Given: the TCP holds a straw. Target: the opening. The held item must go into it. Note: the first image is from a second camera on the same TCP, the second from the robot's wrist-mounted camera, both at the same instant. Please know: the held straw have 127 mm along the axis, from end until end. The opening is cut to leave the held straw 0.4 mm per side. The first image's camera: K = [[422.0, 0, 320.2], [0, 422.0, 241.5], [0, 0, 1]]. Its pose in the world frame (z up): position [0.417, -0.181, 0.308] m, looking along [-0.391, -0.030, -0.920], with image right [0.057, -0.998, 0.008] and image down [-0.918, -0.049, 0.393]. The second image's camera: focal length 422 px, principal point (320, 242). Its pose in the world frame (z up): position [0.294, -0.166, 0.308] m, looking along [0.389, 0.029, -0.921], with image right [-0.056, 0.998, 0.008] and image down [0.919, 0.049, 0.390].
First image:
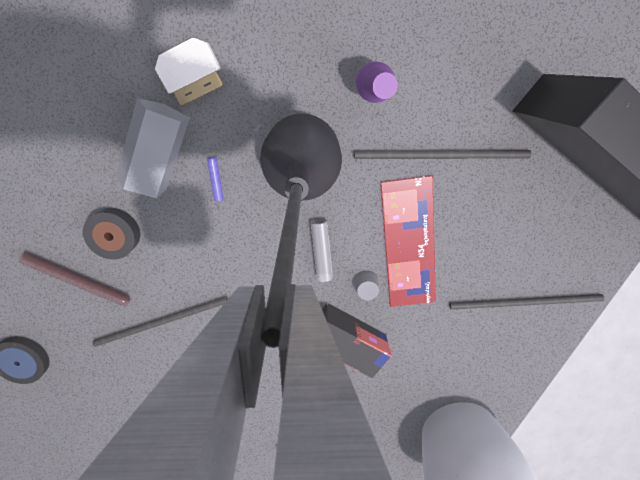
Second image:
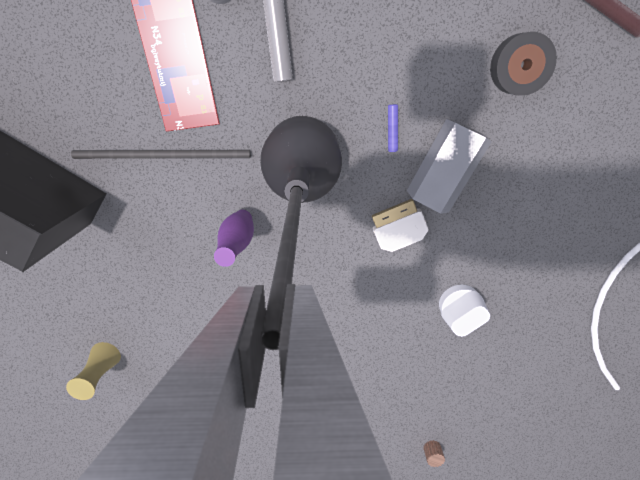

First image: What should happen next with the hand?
It's lined up and straight, so guide it straight in.

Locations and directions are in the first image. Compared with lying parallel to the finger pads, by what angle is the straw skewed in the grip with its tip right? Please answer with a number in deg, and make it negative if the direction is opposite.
0
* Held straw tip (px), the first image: (296, 189)
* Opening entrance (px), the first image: (296, 189)
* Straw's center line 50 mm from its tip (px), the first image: (290, 223)
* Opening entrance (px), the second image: (296, 191)
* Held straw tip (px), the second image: (296, 192)
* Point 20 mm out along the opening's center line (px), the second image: (294, 203)
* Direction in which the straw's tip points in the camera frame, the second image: [-0.01, -0.39, 0.92]
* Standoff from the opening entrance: 0.1 cm
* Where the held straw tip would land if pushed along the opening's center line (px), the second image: (296, 191)
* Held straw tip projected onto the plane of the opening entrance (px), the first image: (296, 188)
